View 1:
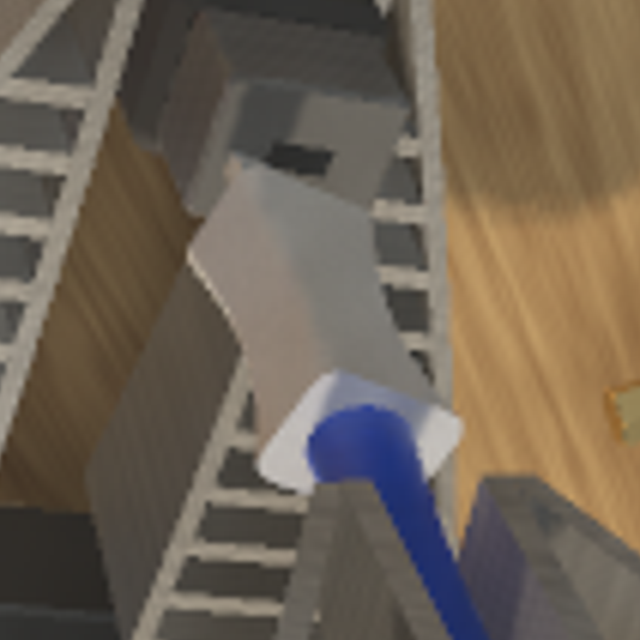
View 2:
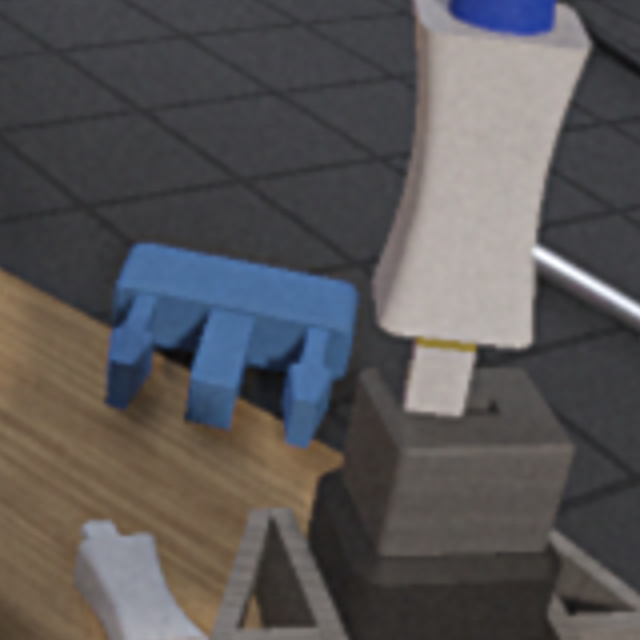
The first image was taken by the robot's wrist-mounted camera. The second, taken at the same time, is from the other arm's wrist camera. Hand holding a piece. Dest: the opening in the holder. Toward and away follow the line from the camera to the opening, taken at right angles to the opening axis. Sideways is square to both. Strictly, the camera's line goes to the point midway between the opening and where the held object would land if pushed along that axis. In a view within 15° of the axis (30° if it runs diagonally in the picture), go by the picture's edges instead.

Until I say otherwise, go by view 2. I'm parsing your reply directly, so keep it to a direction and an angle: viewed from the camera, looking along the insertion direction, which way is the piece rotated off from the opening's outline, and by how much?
clockwise 14°

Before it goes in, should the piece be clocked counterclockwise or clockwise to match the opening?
counterclockwise

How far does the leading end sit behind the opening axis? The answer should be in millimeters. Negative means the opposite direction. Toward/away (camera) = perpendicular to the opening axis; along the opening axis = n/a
-2.2

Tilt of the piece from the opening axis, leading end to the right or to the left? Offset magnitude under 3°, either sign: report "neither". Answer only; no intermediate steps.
neither
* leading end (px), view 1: (253, 170)
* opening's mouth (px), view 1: (299, 159)
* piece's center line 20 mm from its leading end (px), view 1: (329, 365)
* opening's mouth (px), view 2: (467, 405)
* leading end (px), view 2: (432, 406)
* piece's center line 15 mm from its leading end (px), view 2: (470, 204)
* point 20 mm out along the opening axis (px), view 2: (525, 132)
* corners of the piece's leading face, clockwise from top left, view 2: (403, 397), (459, 403), (461, 416), (405, 409)
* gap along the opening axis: 0.6 mm
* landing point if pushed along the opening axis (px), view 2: (430, 413)
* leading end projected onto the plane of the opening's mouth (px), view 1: (251, 165)
